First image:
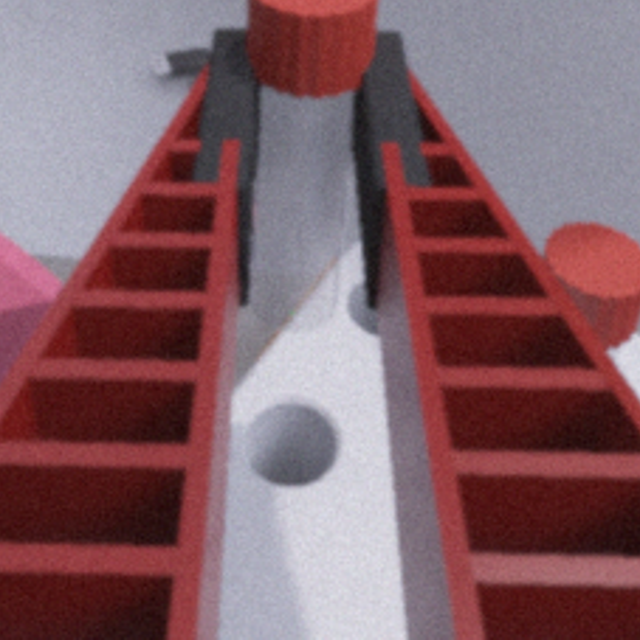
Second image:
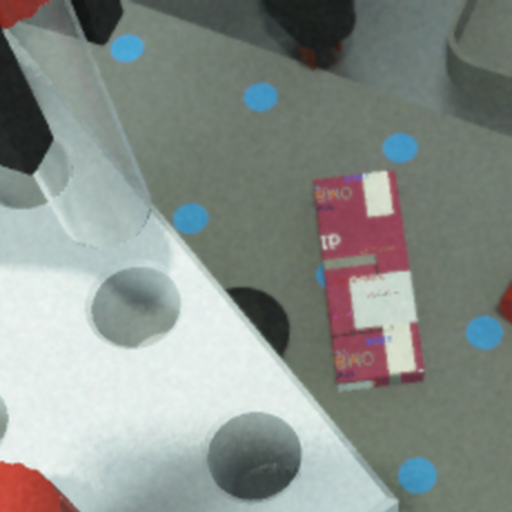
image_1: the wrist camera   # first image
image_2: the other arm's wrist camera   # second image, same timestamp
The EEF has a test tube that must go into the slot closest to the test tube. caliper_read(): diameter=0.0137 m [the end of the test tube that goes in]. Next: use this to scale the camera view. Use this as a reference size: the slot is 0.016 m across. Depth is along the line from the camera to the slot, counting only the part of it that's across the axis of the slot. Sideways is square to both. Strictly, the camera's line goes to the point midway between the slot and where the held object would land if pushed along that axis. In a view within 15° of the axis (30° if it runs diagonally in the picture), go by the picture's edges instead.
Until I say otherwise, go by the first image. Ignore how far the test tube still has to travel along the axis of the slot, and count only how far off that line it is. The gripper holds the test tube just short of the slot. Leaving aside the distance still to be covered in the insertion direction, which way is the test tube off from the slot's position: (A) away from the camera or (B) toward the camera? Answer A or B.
A

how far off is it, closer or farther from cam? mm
farther, 3.5 mm
